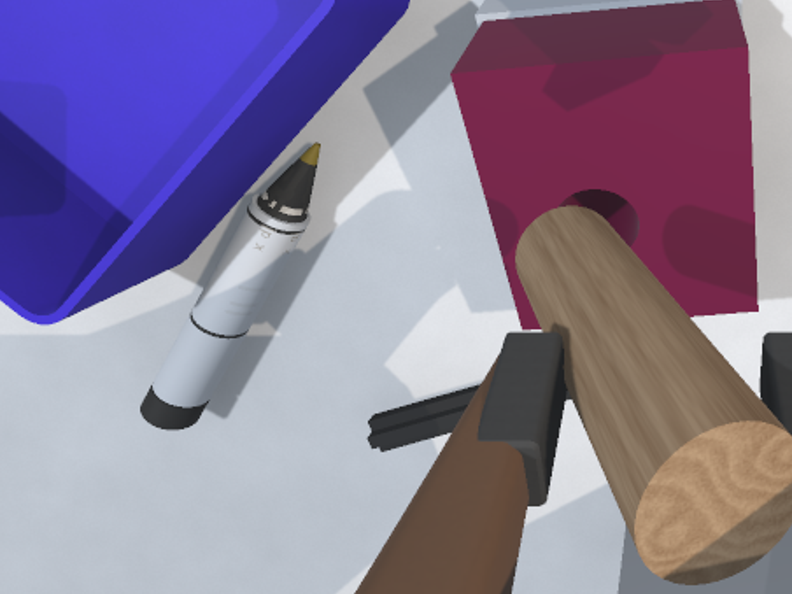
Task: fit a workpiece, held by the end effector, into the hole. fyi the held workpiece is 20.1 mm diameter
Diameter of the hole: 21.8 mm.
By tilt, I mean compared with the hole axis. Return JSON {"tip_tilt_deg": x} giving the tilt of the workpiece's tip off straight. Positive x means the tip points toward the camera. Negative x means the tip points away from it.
{"tip_tilt_deg": -18}

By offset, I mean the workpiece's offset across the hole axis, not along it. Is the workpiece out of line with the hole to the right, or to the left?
left

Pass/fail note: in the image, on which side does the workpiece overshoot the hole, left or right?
Left

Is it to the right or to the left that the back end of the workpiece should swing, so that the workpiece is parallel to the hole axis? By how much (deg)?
18° left

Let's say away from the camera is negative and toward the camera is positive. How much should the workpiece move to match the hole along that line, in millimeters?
-19 mm

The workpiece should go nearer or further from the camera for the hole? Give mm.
Further, 19 mm.
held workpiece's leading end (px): (567, 255)
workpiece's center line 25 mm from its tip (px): (603, 311)
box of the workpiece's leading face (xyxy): [515, 206, 617, 302]
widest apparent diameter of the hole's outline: 86 px
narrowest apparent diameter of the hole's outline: 69 px
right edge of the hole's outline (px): (638, 231)
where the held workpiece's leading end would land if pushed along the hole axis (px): (585, 157)
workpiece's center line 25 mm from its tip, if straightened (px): (550, 348)
